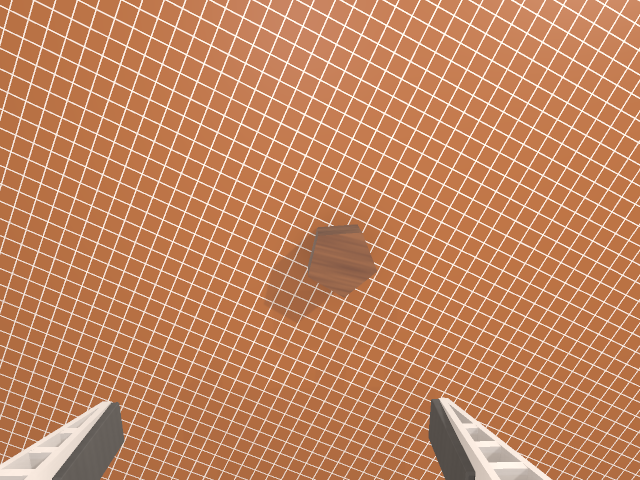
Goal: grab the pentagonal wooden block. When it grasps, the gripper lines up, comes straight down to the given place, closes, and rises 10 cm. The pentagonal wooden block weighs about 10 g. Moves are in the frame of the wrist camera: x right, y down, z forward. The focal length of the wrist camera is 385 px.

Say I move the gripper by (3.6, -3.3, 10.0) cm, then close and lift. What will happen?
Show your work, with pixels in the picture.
Open fingertips: (284, 274) and (443, 273)
Their height above the table: 0.7 cm
Way in: clear.
The fingers overlap it by 1.4 cm from their tips.
Width at the pads: 2.9 cm
Once gripped, the pads press on it about 20° from head-on.
Weight: about 10 g
Center of mass: (340, 257), 1.0 cm horizontally from the middle of where it's gripped
The pads can hold that.
Answer: It's held firmly, and lifts cleanly.

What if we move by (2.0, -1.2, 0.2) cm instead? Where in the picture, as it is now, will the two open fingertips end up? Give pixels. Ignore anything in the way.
(194, 375) and (495, 372)

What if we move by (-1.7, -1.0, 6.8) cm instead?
(161, 328) and (350, 327)
